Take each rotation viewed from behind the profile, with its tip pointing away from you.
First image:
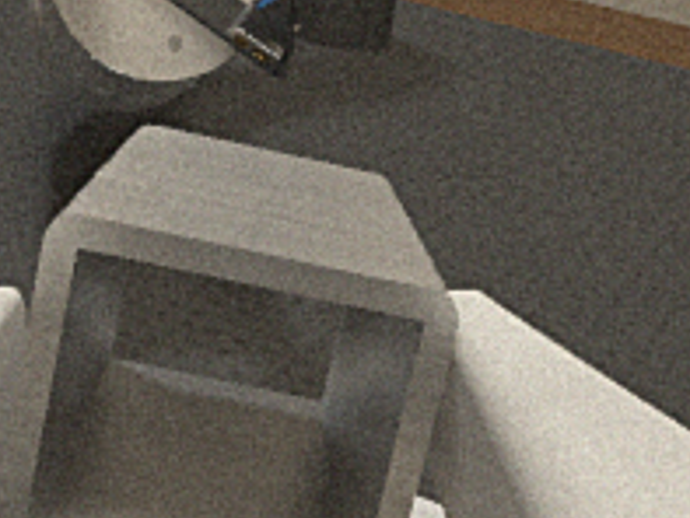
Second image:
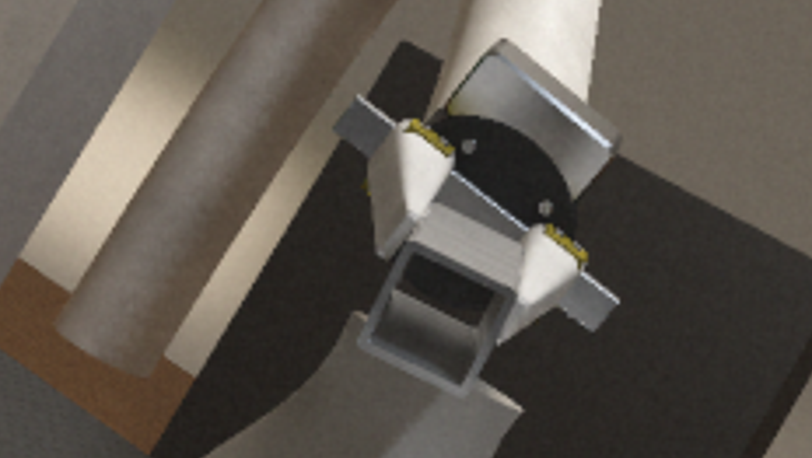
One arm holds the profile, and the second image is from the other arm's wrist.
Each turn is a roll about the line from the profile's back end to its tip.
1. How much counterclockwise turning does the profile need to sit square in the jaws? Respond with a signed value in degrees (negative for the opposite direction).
12
